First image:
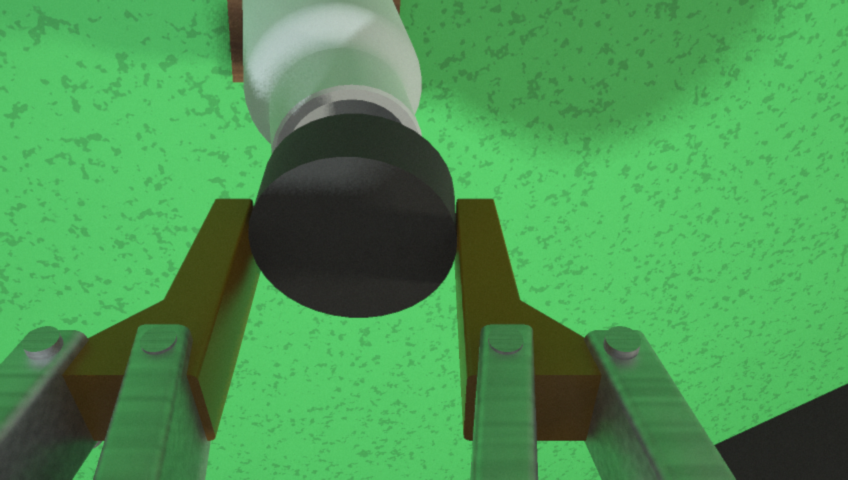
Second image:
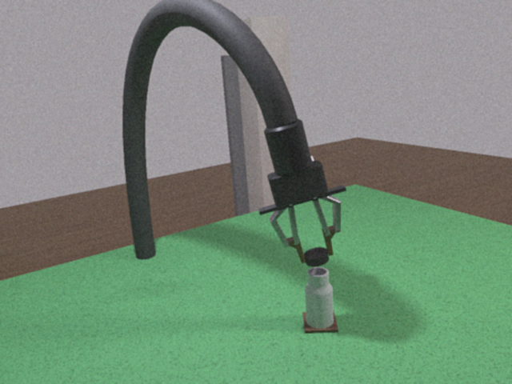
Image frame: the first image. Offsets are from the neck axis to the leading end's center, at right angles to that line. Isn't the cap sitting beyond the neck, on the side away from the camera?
No
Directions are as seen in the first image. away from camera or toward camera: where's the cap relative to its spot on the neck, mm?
toward camera, 1.4 mm
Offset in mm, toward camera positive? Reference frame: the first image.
1.4 mm
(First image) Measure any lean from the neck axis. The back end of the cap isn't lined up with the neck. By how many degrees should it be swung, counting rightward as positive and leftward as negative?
+11°
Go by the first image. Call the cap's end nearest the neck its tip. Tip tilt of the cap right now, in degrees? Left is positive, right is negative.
-11°
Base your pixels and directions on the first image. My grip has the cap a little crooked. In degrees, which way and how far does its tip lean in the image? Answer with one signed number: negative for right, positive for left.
-11°
